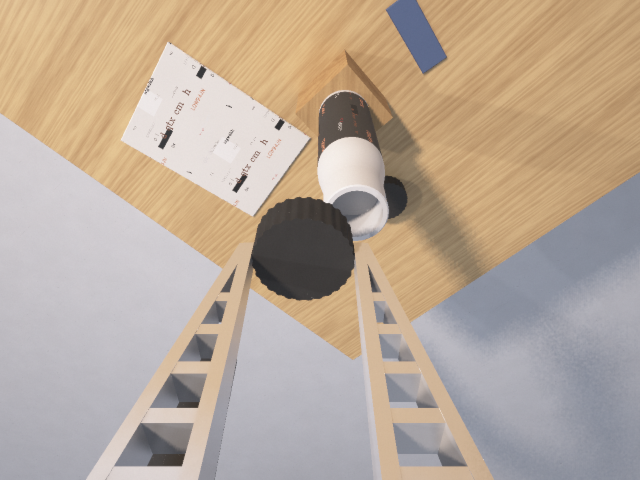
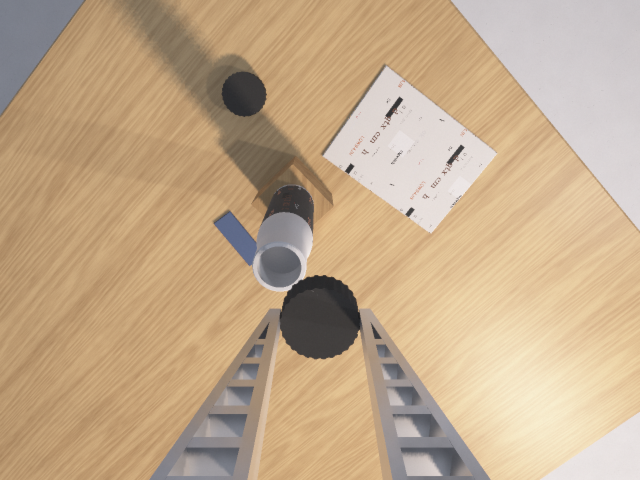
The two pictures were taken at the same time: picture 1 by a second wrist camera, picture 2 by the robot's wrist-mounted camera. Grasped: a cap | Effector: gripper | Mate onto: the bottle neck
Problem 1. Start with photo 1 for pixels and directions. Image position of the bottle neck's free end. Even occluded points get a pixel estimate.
x=356, y=214
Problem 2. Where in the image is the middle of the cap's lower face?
x=304, y=238
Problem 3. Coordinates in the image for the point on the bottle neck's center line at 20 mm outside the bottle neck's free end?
x=359, y=243
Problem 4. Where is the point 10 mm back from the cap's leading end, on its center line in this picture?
x=303, y=256
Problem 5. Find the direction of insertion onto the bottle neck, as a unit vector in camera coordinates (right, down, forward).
[0.01, -0.56, 0.83]
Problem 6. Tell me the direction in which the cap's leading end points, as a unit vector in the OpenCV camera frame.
[0.00, -0.56, 0.83]
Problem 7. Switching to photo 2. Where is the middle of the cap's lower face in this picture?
x=319, y=309
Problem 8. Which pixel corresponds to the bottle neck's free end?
x=279, y=267
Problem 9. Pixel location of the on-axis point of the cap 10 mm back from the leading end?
x=319, y=321
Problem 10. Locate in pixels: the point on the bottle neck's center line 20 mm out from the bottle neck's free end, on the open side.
x=275, y=284
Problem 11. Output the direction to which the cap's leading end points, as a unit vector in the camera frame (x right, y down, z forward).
[0.00, -0.32, 0.95]
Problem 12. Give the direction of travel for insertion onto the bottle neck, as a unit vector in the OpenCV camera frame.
[-0.01, -0.32, 0.95]
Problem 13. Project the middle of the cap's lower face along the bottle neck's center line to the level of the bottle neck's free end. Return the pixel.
x=319, y=281
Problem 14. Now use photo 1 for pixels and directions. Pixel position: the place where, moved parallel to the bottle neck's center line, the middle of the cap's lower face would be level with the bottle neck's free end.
x=306, y=197
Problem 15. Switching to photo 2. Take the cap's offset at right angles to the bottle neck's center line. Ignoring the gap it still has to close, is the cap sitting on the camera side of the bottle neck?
No
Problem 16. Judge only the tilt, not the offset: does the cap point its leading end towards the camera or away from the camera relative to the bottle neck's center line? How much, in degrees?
0 deg
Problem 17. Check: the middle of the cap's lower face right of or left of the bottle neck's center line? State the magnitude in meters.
0.0201 m right
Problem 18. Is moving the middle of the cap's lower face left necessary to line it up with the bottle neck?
yes
